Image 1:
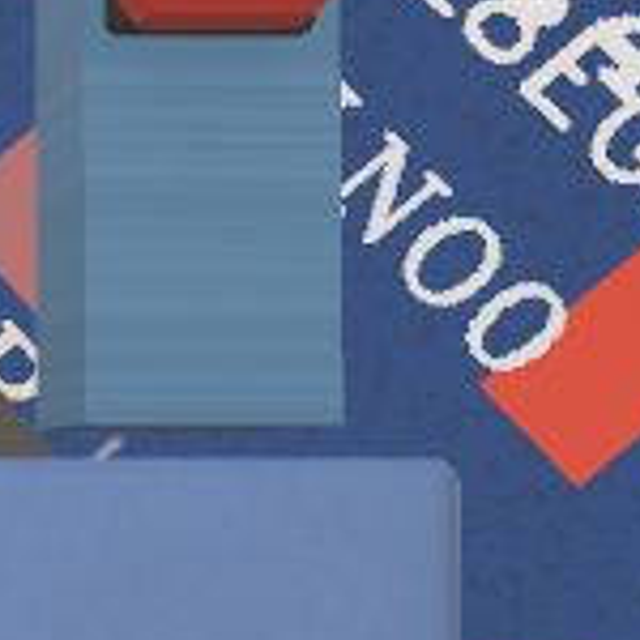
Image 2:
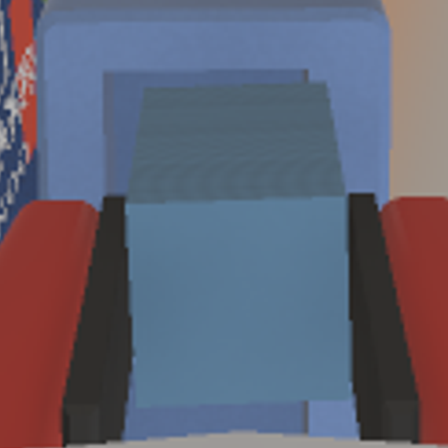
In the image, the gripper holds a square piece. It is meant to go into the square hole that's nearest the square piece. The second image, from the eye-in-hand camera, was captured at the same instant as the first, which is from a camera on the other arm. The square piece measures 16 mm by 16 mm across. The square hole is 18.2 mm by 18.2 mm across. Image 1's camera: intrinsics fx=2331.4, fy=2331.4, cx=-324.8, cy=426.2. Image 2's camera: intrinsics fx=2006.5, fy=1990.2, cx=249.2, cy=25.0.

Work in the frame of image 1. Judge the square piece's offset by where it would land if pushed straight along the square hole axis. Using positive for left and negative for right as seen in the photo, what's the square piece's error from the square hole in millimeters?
-0.9 mm
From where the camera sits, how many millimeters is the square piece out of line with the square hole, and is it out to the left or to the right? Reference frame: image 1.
0.9 mm, to the right
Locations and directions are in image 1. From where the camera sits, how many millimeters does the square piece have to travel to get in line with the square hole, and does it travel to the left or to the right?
0.9 mm, to the left
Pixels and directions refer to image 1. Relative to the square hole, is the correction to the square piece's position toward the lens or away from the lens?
Away from the lens
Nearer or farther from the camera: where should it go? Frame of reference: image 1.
farther
